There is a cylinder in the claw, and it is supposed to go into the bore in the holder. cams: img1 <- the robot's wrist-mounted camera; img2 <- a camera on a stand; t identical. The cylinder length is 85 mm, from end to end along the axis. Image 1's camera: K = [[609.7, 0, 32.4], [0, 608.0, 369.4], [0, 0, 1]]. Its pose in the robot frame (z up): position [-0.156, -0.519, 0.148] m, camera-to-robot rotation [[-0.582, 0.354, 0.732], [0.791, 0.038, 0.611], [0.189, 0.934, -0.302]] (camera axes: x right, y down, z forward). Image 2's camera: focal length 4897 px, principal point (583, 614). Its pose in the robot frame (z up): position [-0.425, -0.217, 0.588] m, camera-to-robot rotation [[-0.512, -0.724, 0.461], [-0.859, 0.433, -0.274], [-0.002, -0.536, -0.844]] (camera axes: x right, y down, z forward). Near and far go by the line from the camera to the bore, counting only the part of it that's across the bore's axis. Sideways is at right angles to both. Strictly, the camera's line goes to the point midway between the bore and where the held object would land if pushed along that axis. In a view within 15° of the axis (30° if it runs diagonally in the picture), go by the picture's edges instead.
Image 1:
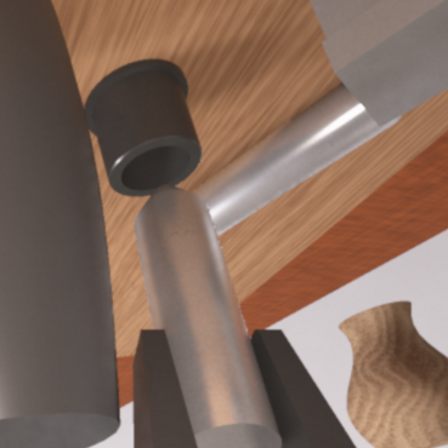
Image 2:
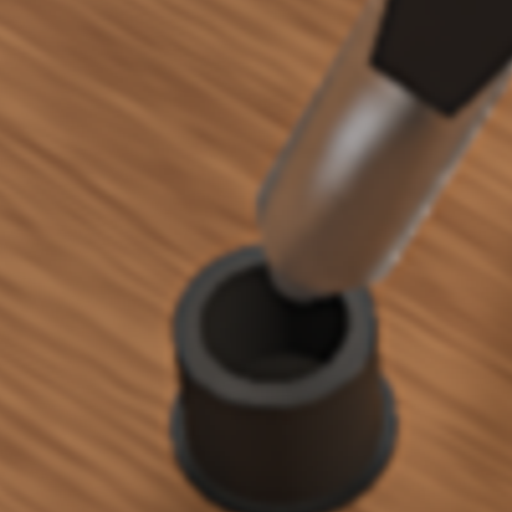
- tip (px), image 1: (165, 195)
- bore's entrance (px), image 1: (155, 169)
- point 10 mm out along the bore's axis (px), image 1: (163, 197)
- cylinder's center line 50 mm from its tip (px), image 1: (196, 322)
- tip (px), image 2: (296, 277)
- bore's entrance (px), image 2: (274, 322)
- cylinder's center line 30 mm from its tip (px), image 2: (374, 147)
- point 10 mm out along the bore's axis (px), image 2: (270, 279)
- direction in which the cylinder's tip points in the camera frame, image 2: [-0.38, 0.51, 0.77]
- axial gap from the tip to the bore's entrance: 12 mm
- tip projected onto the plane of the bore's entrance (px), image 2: (300, 327)
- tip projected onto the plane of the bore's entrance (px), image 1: (155, 162)
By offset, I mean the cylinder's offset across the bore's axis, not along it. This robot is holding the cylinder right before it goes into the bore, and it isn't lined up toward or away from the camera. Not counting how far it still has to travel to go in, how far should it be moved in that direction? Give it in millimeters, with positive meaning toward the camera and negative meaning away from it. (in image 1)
-4 mm
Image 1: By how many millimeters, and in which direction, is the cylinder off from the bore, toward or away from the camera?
4 mm toward the camera
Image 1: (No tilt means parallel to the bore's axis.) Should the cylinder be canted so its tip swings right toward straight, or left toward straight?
Left
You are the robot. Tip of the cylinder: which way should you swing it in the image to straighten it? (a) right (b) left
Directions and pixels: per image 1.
b
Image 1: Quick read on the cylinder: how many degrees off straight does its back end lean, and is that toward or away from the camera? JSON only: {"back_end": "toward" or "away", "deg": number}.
{"back_end": "toward", "deg": 23}
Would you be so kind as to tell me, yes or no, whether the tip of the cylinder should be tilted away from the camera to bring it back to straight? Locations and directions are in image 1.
No
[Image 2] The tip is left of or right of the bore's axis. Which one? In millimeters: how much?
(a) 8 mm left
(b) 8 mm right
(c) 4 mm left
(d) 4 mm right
d
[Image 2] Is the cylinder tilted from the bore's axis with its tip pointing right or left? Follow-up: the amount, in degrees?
left, 23°
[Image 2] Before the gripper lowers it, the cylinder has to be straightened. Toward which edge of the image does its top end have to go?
Left
